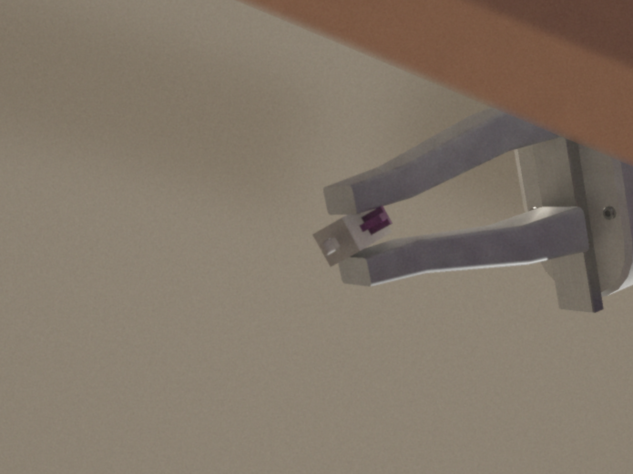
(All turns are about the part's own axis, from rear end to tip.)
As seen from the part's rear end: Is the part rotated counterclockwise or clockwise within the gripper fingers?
clockwise
